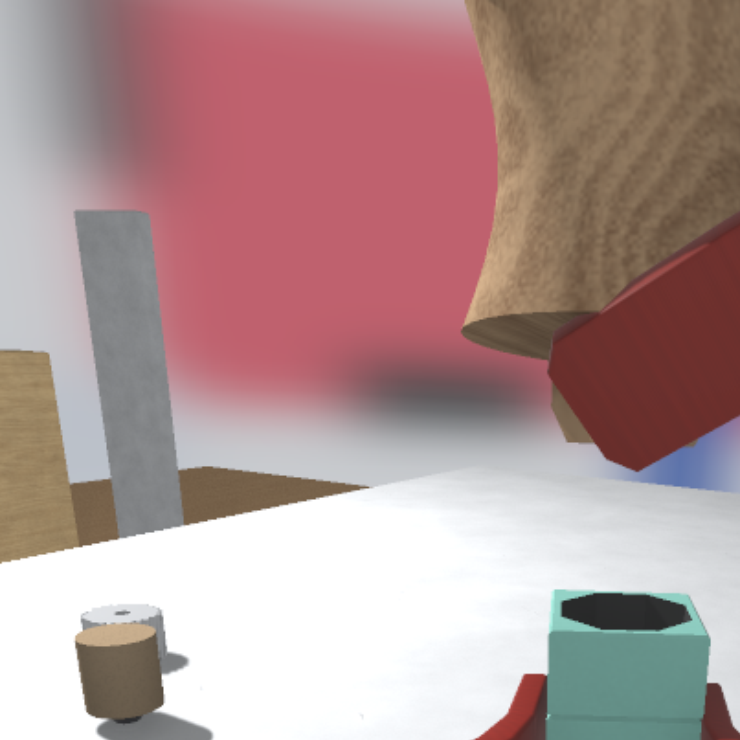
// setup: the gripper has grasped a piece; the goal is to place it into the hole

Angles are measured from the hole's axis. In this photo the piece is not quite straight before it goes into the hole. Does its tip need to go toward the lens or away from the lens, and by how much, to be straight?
Away from the lens, 6°
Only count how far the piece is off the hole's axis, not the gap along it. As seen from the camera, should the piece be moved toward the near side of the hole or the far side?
far
